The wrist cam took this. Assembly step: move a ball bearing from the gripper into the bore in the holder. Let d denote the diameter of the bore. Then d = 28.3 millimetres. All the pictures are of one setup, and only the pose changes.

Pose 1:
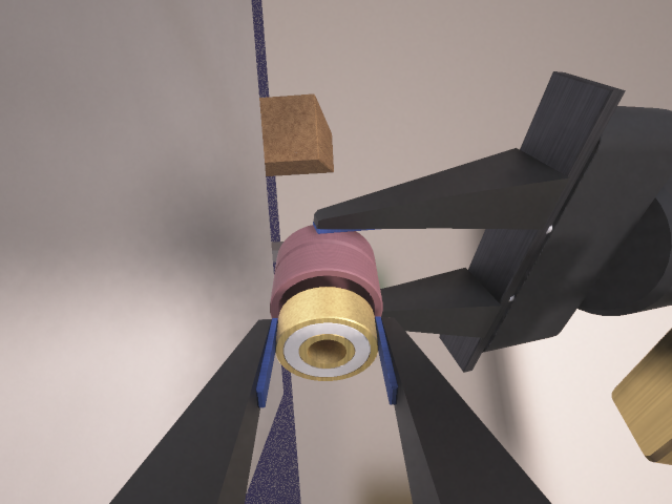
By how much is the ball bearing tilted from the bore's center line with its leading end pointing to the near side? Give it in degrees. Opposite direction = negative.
0.0
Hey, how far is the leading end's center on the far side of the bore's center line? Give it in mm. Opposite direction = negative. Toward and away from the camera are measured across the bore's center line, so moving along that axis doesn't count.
0
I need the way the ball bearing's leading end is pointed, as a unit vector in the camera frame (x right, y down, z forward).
[-0.03, -0.62, 0.79]

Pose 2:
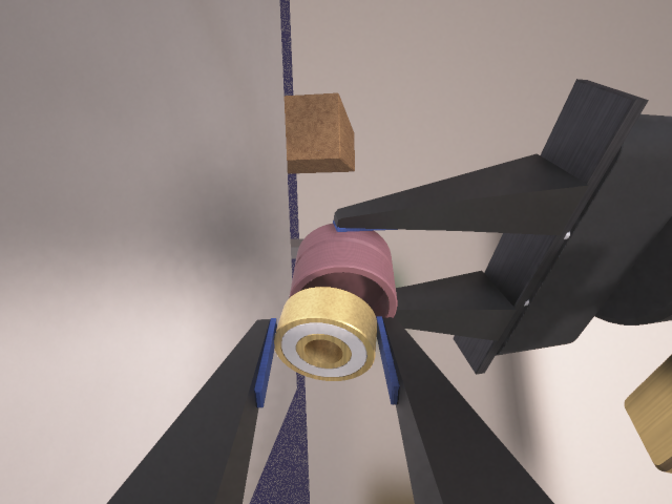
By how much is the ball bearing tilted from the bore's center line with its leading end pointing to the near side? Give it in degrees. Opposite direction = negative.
+0.4
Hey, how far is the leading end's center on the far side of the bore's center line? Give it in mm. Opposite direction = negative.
-2
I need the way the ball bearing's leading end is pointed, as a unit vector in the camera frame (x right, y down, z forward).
[0.13, -0.62, 0.77]

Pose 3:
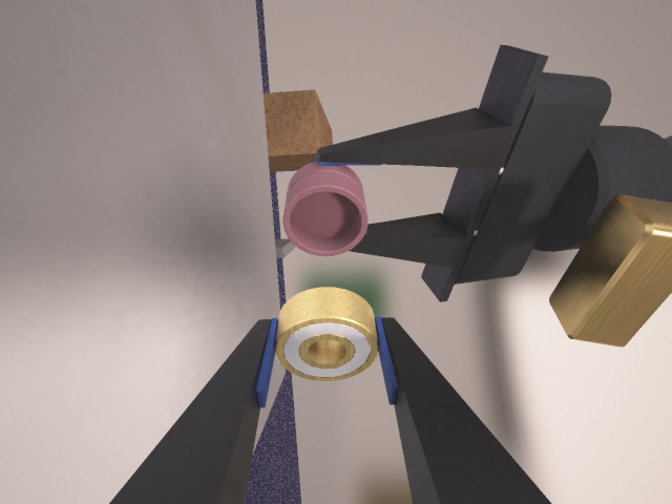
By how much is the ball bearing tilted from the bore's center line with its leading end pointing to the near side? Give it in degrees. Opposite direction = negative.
0.0
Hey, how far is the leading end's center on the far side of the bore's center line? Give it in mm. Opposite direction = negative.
0
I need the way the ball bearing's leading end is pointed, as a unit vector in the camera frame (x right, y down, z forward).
[-0.03, -0.62, 0.79]
